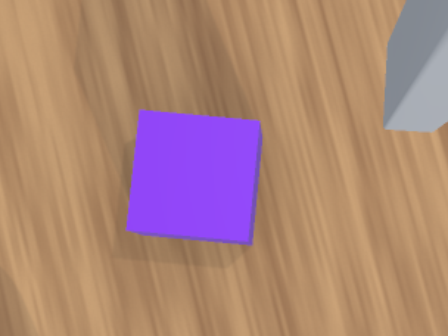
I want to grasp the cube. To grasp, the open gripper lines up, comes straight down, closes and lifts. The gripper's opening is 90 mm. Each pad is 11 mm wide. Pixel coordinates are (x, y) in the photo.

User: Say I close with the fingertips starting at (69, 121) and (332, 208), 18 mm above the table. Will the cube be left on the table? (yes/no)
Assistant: no
